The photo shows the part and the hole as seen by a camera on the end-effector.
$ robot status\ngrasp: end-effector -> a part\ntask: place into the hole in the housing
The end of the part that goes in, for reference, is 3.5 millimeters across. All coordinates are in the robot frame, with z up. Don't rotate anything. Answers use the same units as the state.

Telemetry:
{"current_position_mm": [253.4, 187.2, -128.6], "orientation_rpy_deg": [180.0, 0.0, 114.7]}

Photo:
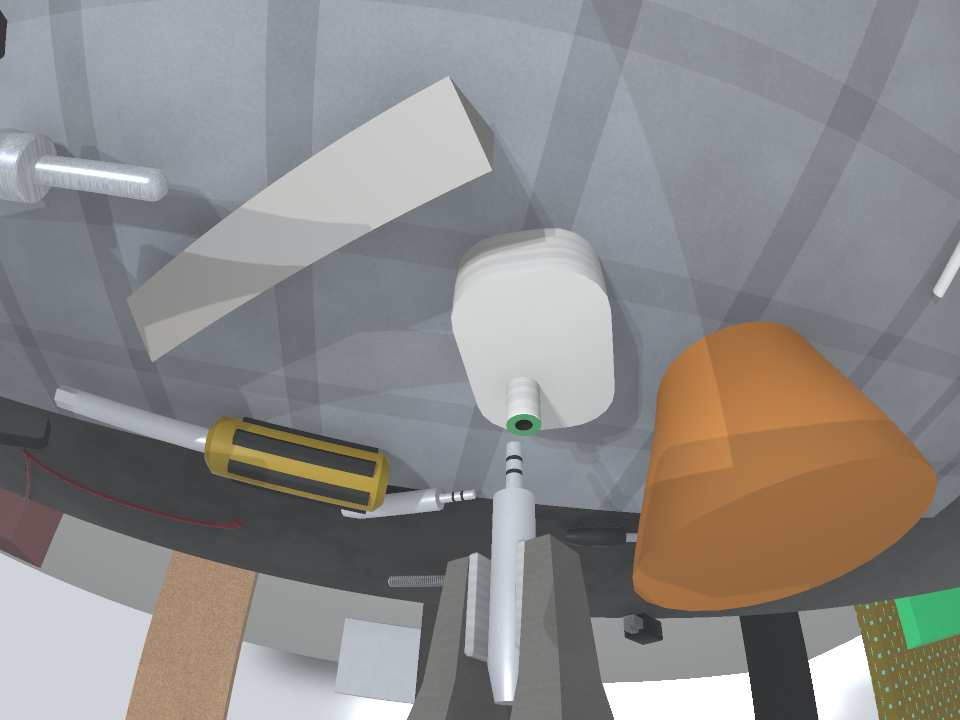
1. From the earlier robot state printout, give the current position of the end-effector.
[253.4, 187.2, -128.6]

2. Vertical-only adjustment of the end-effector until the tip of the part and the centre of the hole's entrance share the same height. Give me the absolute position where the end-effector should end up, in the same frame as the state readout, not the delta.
[253.4, 187.2, -133.9]
